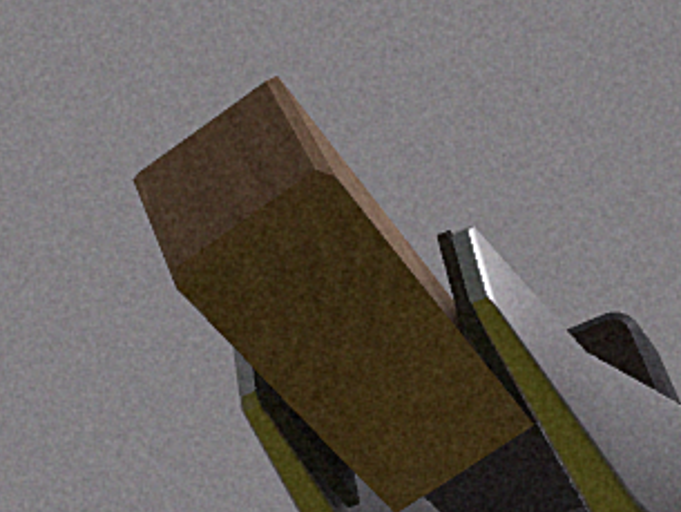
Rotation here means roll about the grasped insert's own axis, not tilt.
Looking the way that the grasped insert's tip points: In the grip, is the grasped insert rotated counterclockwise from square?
no

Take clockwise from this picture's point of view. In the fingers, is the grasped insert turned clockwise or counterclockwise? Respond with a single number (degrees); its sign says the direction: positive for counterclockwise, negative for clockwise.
12.2
